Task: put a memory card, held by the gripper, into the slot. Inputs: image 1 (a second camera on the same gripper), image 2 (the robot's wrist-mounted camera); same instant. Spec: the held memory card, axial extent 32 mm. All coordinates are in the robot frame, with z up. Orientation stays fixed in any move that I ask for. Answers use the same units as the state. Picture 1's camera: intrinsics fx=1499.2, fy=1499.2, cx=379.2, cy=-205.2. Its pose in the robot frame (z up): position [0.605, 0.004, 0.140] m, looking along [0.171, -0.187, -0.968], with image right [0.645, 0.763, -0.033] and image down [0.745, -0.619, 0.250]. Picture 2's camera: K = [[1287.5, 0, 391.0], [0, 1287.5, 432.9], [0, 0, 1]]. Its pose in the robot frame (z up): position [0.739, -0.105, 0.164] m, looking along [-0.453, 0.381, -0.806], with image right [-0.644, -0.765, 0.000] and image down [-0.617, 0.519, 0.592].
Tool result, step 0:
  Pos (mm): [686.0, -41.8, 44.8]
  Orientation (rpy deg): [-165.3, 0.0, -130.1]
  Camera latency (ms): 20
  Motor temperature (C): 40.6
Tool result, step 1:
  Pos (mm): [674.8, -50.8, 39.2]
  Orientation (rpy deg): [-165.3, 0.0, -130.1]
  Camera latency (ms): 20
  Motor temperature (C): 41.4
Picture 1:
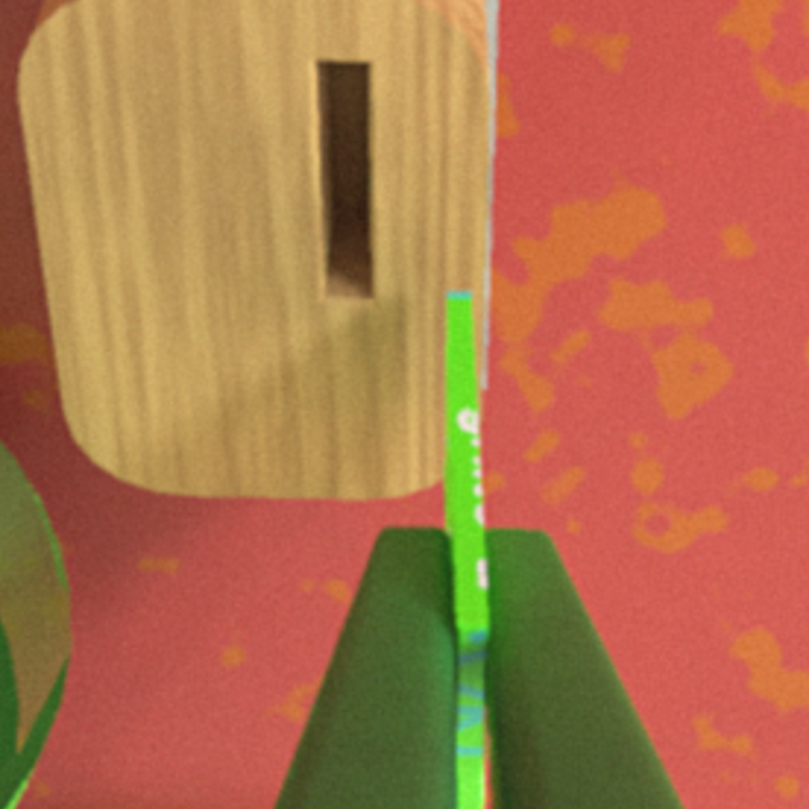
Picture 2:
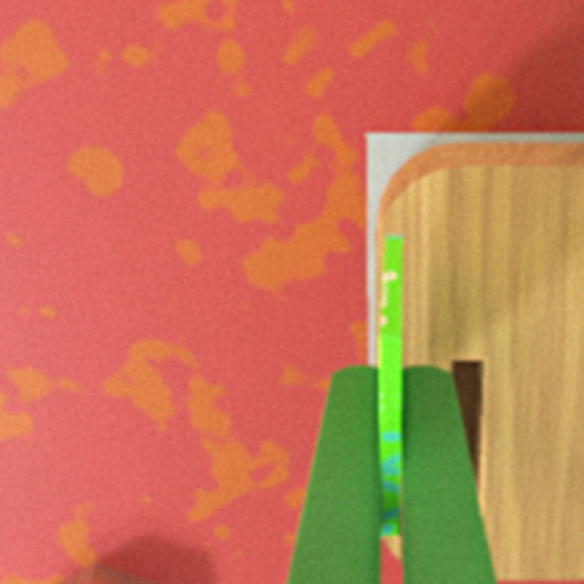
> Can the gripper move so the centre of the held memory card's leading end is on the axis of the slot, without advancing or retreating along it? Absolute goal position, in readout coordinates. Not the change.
[653.6, -45.9, 43.3]

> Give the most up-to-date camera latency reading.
20 ms
